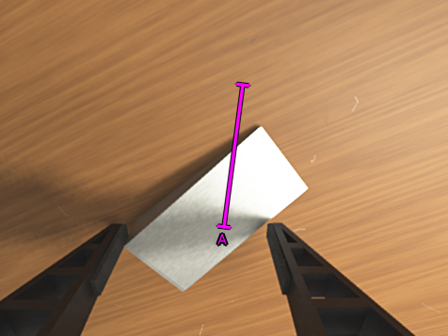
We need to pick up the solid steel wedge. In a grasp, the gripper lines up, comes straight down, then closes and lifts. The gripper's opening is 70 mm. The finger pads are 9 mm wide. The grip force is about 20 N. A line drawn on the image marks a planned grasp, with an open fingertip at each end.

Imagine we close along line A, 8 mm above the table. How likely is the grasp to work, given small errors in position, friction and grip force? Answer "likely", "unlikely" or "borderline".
unlikely
